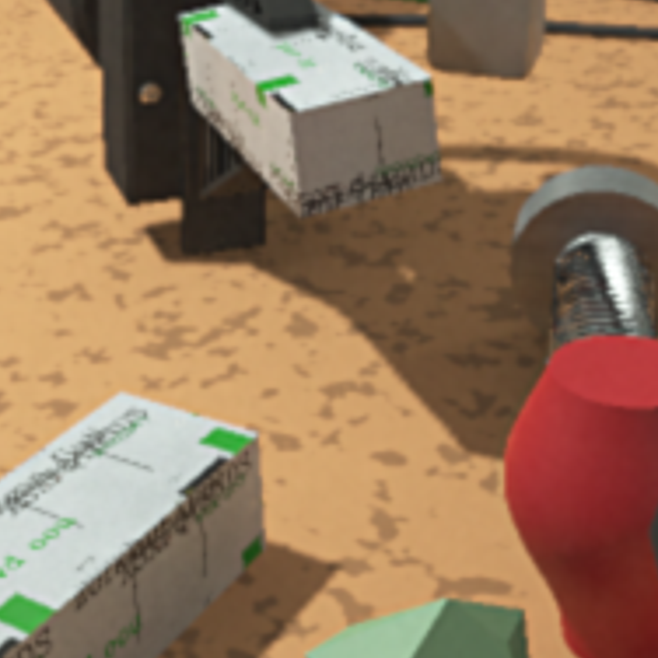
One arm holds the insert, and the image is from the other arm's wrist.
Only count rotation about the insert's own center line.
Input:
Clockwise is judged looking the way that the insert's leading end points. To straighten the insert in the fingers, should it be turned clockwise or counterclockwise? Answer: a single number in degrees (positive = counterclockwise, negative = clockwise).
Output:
8.0
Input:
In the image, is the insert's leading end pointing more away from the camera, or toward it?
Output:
Toward
